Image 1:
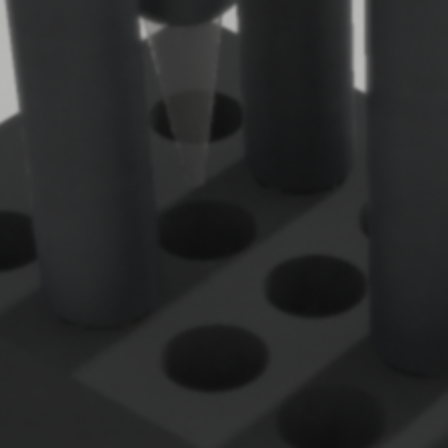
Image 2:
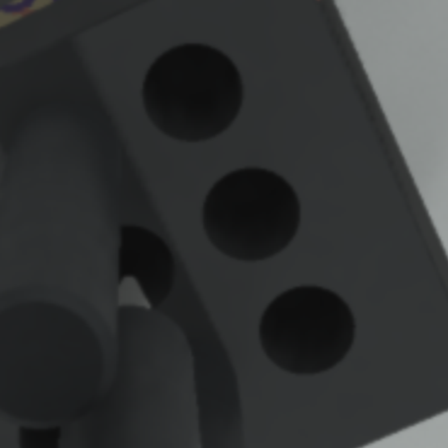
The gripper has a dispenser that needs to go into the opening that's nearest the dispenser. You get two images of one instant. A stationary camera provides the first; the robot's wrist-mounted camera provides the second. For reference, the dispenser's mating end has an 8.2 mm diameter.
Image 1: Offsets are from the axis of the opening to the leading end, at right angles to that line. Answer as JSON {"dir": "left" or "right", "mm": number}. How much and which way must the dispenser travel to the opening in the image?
{"dir": "right", "mm": 0.7}

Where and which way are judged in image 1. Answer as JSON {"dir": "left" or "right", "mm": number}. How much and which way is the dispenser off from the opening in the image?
{"dir": "left", "mm": 0.7}

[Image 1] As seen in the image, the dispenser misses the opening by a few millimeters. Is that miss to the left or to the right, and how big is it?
To the left, 0.7 mm
